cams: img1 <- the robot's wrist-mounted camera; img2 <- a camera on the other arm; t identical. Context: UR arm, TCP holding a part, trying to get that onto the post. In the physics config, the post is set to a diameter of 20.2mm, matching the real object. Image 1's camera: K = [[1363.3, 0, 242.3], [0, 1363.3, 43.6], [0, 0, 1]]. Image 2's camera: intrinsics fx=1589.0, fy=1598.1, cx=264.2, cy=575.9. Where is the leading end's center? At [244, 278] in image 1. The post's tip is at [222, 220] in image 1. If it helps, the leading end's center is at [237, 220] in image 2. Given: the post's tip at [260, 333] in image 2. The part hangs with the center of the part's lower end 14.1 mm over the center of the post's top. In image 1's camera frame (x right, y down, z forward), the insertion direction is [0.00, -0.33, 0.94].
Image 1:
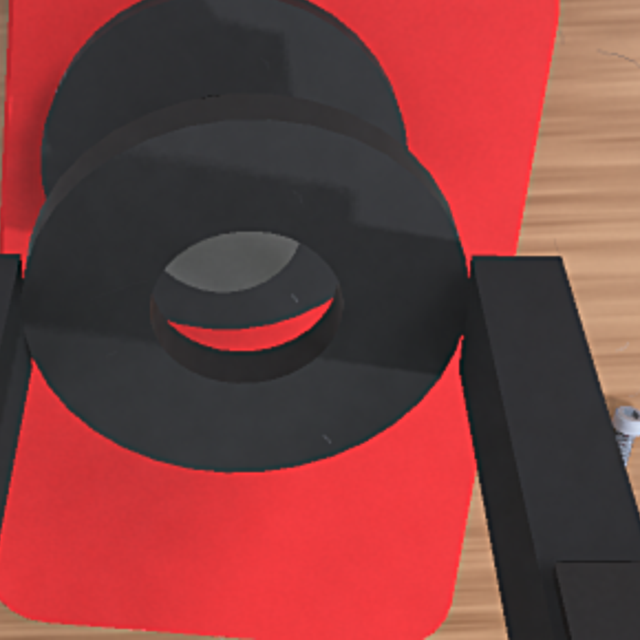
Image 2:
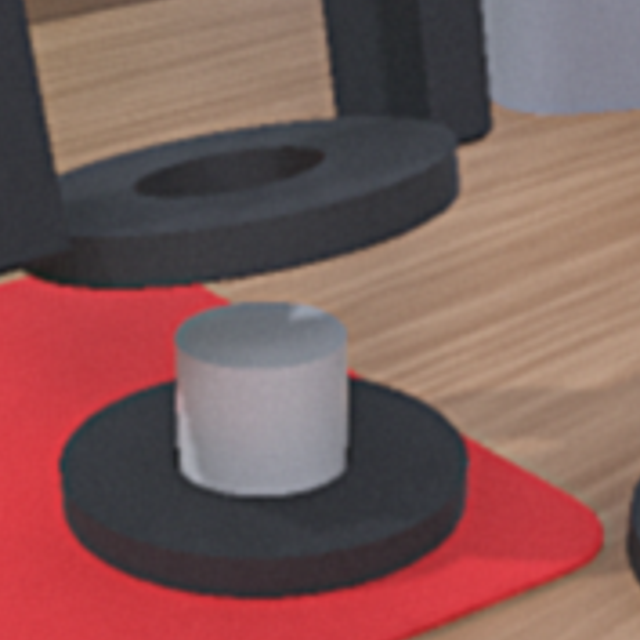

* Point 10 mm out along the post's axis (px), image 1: [221, 259]
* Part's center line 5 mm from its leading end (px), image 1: [246, 307]
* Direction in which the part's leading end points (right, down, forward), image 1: [-0.04, -0.48, 0.88]
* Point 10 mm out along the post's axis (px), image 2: [258, 251]
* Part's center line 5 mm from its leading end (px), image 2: [229, 175]
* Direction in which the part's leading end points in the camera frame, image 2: [0.15, 0.89, 0.43]
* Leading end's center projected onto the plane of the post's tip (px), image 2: [240, 339]
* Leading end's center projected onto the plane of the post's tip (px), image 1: [244, 222]
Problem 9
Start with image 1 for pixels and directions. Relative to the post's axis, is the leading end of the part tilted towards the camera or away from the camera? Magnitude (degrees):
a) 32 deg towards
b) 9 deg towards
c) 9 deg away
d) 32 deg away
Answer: b
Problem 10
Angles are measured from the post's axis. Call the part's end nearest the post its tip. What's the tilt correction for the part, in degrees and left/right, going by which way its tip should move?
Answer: 3° right
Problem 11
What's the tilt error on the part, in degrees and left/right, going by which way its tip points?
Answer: 3° left
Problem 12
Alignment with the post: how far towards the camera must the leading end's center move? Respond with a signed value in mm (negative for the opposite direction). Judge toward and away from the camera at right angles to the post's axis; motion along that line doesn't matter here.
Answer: +0.2
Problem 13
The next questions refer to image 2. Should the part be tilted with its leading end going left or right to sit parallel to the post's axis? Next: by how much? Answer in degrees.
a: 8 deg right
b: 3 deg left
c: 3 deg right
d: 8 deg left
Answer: d
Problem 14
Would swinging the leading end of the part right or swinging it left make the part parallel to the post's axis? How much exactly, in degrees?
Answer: Left, 8 deg
